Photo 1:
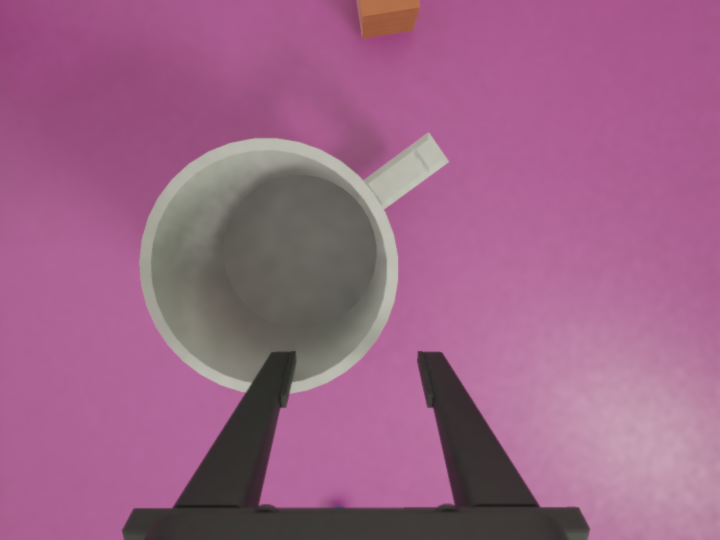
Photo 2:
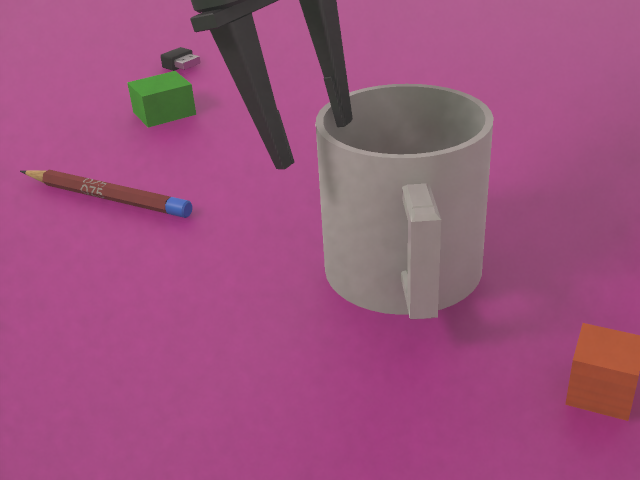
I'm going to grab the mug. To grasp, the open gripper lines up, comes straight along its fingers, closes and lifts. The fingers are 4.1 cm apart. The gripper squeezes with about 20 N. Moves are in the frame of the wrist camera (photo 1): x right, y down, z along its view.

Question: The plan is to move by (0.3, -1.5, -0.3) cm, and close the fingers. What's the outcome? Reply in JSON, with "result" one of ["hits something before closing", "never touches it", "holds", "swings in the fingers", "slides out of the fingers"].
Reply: {"result": "holds"}

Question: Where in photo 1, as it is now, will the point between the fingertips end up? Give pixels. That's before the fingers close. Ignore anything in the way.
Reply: (365, 312)
